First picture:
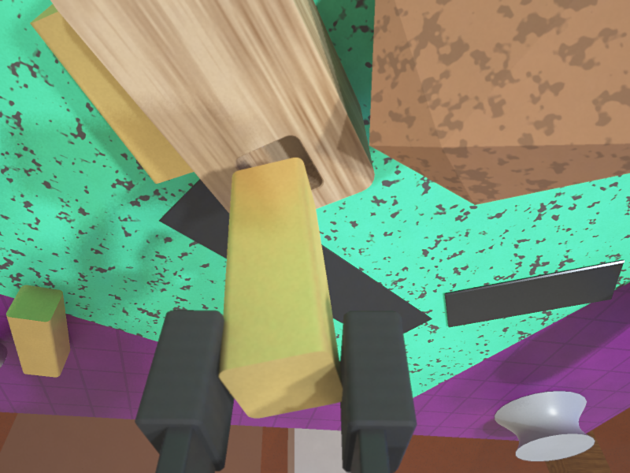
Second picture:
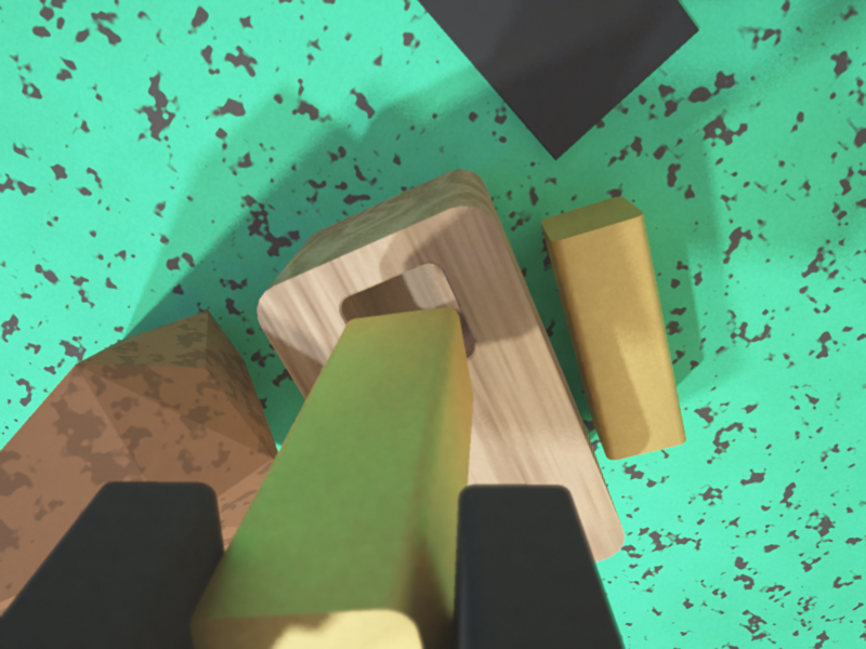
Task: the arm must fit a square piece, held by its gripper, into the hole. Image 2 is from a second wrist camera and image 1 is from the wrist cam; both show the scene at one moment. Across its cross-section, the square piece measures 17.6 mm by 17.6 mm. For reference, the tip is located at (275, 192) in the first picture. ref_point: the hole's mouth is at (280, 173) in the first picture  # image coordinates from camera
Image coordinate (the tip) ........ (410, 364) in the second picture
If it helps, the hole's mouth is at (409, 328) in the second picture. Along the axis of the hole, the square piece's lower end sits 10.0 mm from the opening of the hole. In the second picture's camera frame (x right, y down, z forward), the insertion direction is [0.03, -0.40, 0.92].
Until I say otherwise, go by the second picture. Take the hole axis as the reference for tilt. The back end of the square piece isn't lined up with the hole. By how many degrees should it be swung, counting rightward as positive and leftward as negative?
+3.6°
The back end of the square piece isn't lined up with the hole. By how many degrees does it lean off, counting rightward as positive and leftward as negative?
-3.6°
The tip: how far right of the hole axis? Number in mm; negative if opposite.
1.0
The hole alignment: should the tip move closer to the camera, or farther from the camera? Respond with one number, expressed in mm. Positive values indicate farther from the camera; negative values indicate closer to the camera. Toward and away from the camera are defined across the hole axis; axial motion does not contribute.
-1.5
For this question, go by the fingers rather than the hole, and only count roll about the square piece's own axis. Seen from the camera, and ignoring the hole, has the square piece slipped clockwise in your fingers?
No
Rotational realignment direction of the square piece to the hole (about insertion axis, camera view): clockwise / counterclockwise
counterclockwise
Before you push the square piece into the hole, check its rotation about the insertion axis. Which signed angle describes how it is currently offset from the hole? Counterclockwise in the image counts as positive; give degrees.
-13.9°
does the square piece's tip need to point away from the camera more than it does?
yes
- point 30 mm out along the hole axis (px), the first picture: (276, 256)
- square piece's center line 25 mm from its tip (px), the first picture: (279, 266)
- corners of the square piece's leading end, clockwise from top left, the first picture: (229, 172), (301, 155), (316, 211), (252, 225)
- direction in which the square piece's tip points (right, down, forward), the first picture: [-0.10, -0.68, 0.72]
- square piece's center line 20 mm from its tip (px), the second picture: (389, 442)
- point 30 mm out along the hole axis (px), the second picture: (393, 427)
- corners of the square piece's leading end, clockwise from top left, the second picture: (342, 320), (457, 305), (475, 406), (368, 417)
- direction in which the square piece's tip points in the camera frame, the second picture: [0.10, -0.42, 0.90]
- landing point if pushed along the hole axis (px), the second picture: (414, 337)
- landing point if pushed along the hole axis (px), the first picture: (276, 168)
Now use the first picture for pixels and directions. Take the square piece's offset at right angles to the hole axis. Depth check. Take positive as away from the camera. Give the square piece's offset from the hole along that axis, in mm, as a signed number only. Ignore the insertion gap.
-1.5
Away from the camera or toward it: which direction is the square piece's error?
Toward the camera.
